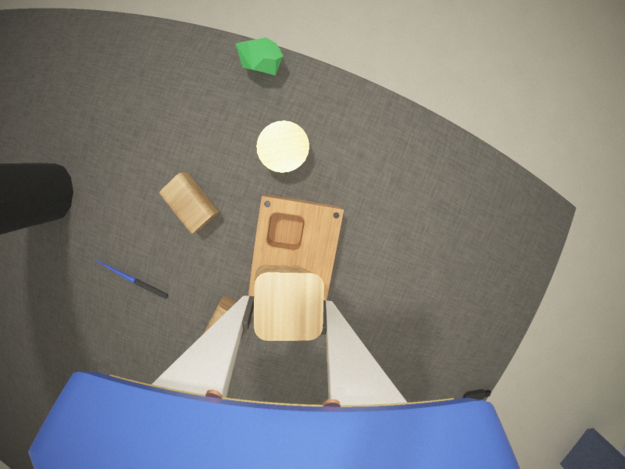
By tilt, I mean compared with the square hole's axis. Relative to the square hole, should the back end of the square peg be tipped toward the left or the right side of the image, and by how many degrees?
Toward the left side, 7 degrees
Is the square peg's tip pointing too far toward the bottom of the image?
Yes
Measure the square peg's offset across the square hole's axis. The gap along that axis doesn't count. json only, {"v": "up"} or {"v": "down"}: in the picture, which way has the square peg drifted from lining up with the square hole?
{"v": "down"}
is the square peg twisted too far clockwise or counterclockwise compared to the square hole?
counterclockwise
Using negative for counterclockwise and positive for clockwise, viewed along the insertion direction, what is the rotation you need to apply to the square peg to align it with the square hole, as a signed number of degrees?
+7°
